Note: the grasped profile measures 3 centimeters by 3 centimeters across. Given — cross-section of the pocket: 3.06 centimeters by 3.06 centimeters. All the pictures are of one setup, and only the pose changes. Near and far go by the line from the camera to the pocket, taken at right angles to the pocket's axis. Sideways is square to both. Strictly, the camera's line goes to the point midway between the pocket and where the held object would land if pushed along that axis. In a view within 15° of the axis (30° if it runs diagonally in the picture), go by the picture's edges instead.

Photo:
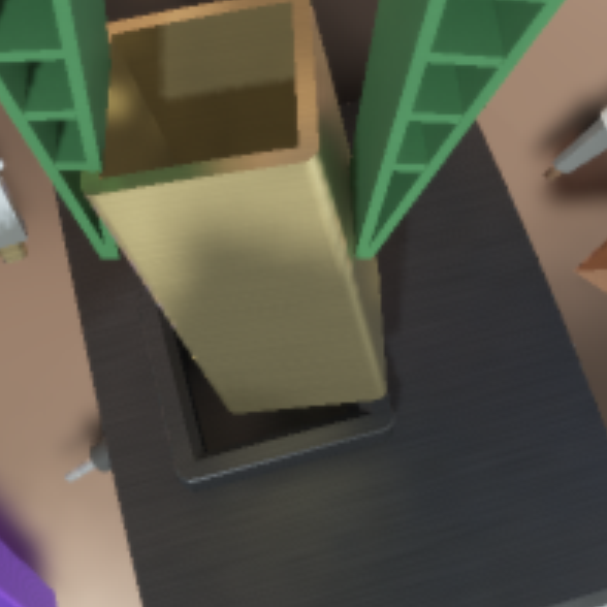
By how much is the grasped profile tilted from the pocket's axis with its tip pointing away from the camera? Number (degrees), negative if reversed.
-2
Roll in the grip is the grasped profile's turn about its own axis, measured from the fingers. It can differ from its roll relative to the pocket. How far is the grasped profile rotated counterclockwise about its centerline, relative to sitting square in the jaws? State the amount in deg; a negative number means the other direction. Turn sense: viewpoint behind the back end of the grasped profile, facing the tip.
0
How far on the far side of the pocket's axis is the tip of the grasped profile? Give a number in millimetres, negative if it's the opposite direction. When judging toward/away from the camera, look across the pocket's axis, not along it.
1
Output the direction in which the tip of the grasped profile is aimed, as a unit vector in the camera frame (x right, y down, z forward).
[0.22, 0.29, 0.93]

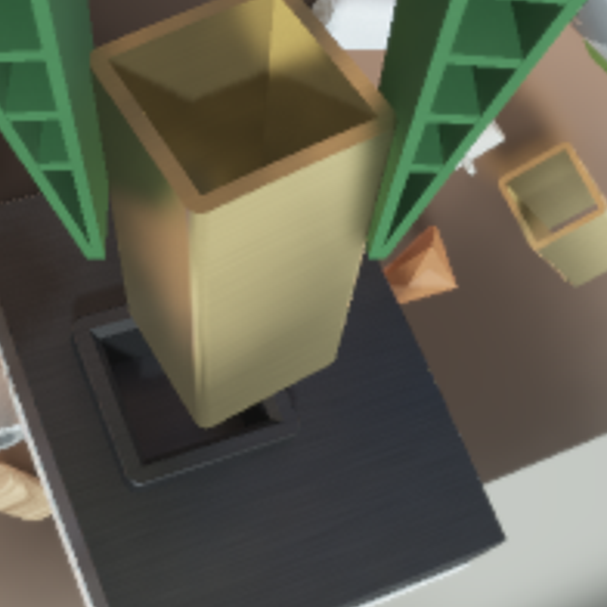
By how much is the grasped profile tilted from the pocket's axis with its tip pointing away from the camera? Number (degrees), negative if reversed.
4
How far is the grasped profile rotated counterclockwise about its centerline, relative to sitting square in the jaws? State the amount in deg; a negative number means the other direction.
30
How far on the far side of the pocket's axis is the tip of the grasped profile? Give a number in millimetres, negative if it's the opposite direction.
-6
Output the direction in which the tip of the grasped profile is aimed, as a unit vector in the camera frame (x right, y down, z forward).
[-0.04, 0.28, 0.96]

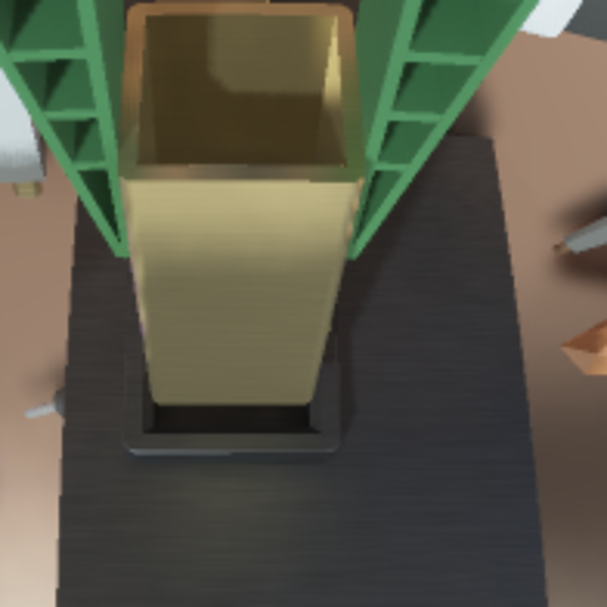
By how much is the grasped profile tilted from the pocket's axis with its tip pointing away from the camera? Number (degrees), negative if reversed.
0
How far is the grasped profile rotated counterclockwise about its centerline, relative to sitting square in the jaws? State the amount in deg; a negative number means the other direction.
0
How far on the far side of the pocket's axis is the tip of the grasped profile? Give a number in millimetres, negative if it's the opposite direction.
0
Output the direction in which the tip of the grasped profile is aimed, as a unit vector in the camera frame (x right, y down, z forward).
[-0.04, 0.28, 0.96]

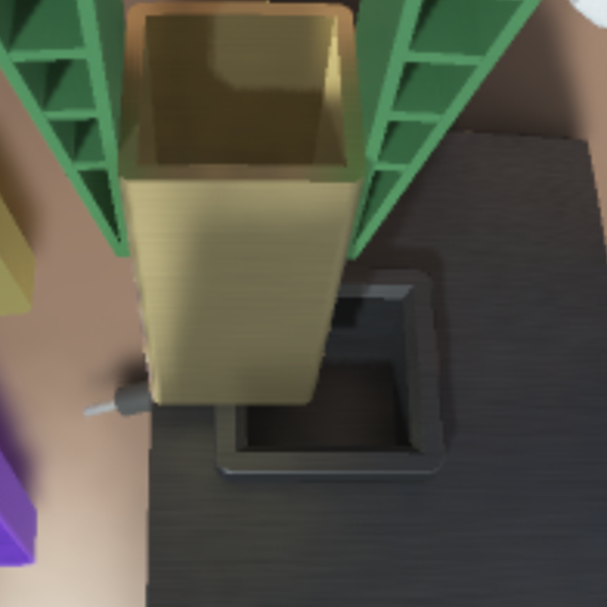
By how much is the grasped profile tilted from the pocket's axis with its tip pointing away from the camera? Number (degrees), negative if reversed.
-1
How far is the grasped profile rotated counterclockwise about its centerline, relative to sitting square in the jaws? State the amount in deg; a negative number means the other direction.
0
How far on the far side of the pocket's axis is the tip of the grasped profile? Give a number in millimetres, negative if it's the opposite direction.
5
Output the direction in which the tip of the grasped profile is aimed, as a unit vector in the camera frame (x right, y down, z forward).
[-0.04, 0.28, 0.96]

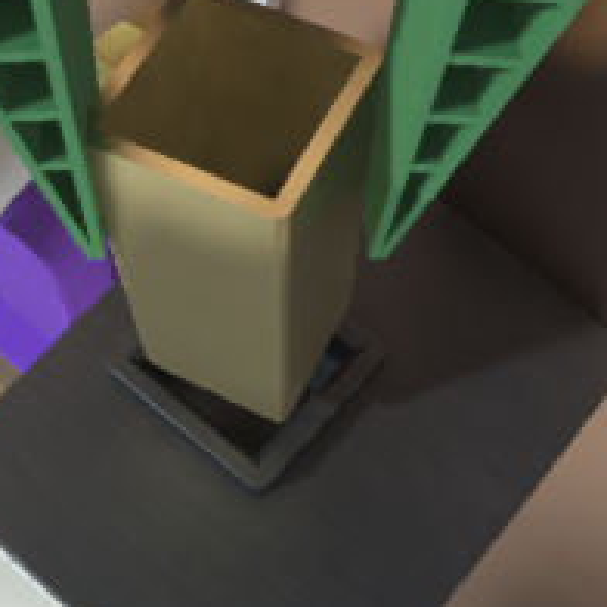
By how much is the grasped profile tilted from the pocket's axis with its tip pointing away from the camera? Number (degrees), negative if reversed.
2
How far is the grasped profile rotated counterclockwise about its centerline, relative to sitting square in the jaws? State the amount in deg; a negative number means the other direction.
-28
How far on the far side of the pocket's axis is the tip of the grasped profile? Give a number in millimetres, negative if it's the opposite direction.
0
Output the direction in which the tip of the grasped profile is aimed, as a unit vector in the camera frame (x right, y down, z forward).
[0.02, 0.25, 0.97]
